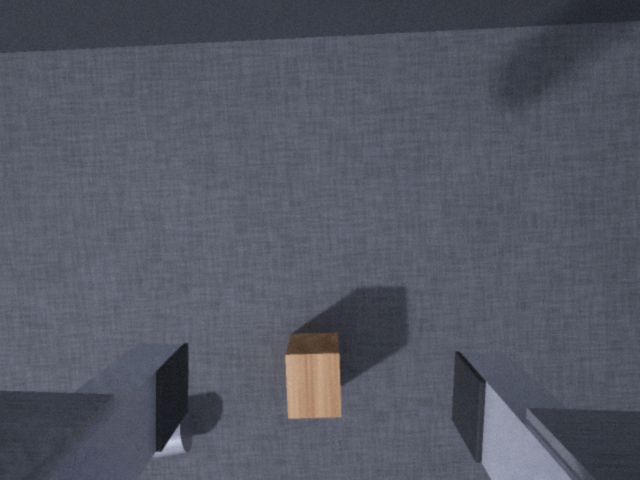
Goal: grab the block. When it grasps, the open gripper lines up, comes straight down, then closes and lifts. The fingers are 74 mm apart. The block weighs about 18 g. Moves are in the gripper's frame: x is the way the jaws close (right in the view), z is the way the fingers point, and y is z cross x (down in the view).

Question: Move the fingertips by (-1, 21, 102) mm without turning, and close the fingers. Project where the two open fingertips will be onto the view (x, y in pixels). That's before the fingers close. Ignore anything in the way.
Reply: (240, 348) and (397, 353)

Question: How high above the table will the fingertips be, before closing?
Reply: 34 mm

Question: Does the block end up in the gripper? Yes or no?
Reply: Yes

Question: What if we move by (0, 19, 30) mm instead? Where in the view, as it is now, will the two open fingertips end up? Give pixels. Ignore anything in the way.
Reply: (210, 402) and (428, 409)

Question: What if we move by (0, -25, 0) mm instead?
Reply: (189, 287) and (457, 295)
